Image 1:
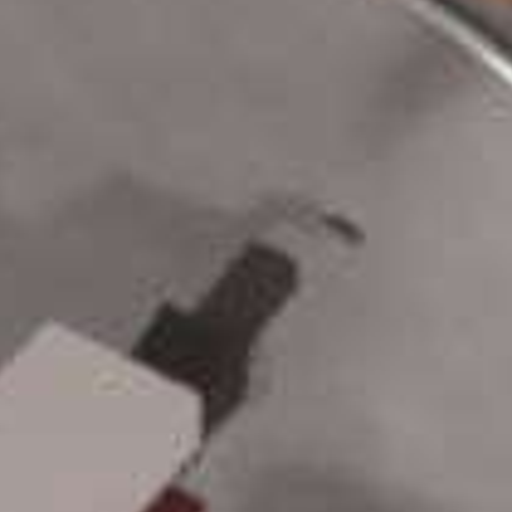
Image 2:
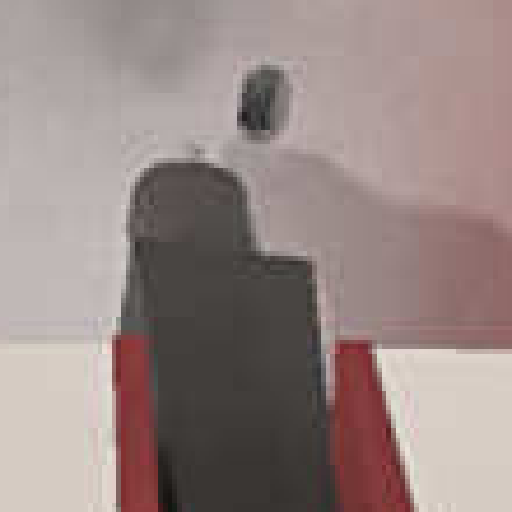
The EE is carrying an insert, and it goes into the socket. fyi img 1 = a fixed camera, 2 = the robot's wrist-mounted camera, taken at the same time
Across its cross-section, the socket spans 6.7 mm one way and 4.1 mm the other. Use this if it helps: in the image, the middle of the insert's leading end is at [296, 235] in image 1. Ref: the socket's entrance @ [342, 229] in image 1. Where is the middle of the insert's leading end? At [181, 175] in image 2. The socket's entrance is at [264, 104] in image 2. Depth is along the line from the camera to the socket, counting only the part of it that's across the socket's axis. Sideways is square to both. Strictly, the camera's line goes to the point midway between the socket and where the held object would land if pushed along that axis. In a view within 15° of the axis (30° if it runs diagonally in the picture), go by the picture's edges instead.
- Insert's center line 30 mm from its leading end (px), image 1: [180, 381]
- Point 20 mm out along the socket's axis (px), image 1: [268, 323]
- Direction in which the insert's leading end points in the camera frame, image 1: [0.52, -0.61, 0.60]
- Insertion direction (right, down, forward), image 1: [0.52, -0.61, 0.60]
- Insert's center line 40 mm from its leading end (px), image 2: [230, 503]
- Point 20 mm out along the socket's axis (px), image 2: [295, 222]
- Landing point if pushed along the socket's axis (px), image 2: [172, 118]
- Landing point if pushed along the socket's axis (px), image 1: [334, 188]
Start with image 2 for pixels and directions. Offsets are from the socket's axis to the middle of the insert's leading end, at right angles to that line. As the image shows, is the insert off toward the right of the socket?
No
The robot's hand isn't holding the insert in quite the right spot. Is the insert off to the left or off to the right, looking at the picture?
It's off to the left.
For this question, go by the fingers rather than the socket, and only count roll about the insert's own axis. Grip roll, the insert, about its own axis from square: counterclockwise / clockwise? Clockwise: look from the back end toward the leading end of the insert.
Clockwise
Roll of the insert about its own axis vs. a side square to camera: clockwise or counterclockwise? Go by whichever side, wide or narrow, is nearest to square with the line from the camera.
Clockwise
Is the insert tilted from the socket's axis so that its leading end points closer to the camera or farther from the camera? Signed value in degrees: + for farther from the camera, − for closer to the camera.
0
